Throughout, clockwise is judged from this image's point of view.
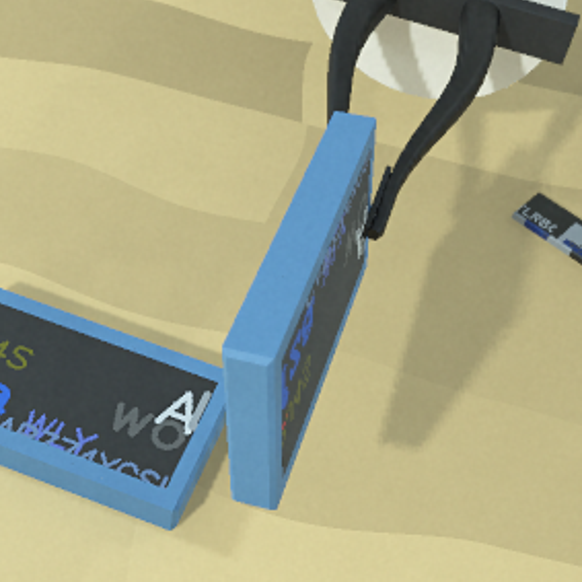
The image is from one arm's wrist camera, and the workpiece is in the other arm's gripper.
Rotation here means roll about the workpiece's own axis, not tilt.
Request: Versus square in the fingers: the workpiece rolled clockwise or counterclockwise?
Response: Counterclockwise
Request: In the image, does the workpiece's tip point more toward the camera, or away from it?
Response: Toward
